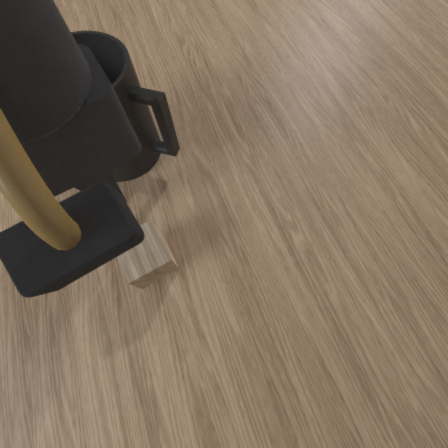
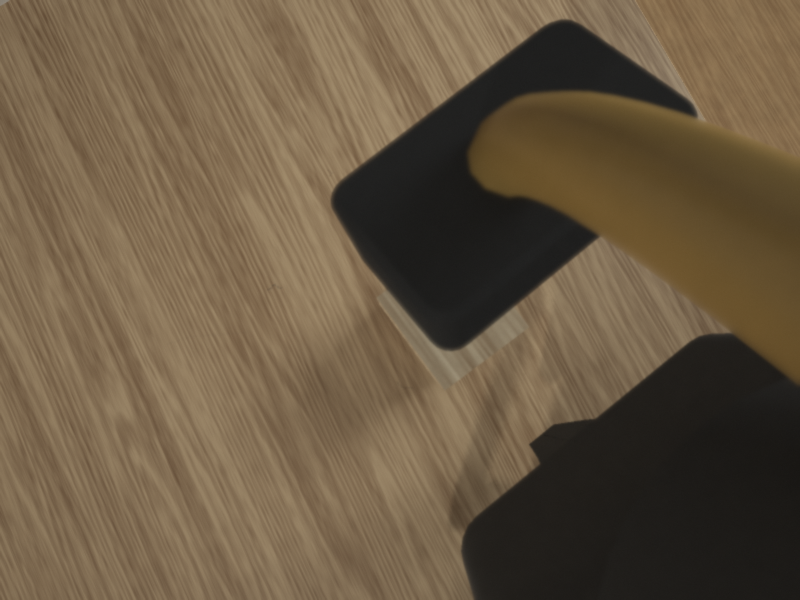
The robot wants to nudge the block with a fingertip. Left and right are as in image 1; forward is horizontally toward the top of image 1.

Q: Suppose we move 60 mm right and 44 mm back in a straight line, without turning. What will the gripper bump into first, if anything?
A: The block
